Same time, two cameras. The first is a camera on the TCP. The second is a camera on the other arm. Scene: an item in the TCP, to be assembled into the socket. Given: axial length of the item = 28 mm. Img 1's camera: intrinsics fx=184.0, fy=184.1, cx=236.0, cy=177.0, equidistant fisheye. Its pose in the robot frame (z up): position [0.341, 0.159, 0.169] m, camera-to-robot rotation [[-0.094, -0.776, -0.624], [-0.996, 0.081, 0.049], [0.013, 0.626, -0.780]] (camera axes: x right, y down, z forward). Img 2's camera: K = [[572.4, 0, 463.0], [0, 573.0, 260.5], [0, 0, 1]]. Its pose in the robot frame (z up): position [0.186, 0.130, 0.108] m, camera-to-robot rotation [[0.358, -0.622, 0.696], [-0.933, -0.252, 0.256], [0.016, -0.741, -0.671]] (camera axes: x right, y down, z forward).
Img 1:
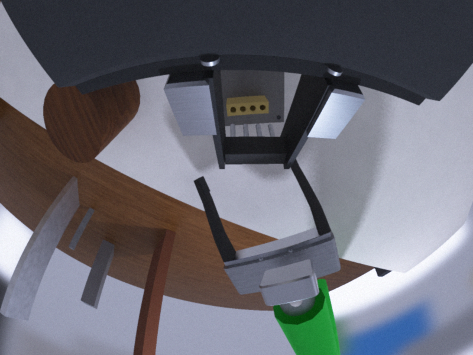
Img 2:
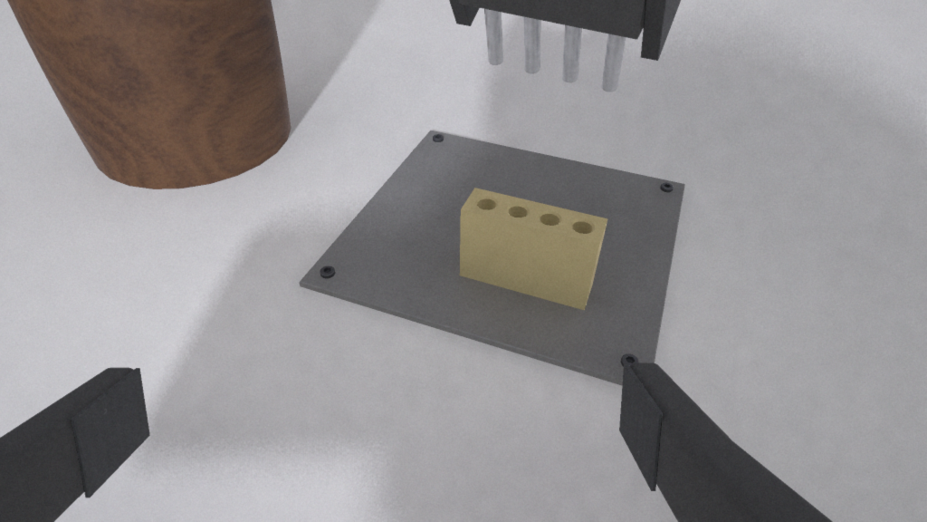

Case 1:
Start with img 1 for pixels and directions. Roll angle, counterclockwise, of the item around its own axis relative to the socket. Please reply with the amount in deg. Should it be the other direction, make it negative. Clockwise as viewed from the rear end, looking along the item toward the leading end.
-5.4
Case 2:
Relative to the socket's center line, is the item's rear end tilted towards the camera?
No
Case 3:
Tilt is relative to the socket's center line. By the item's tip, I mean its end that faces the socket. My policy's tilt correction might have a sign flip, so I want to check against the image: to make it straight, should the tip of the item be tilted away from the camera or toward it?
The tip should be tilted away from the camera.
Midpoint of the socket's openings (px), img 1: (247, 108)
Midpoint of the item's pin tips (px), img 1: (251, 125)
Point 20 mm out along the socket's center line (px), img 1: (249, 117)
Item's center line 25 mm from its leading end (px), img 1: (255, 155)
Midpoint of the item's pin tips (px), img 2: (551, 72)
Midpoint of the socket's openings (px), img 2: (533, 214)
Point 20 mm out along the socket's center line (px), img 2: (542, 141)
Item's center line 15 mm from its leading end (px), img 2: (553, 4)
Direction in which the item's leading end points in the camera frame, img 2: [0.10, 0.53, 0.84]
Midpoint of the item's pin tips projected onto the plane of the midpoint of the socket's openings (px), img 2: (533, 214)
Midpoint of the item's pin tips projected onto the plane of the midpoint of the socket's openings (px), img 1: (247, 108)
